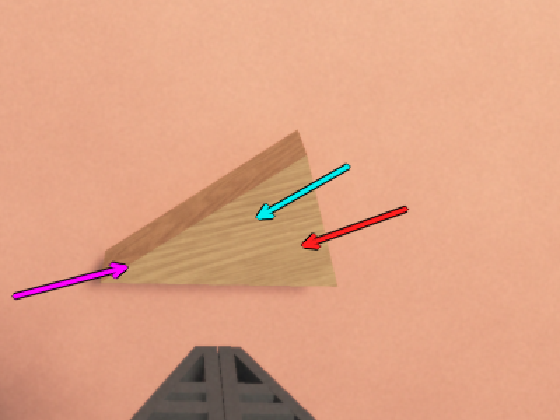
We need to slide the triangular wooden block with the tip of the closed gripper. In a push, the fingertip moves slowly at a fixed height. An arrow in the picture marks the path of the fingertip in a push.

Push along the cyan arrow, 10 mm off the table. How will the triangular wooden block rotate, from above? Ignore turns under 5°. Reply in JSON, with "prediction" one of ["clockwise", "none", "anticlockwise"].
{"prediction": "none"}
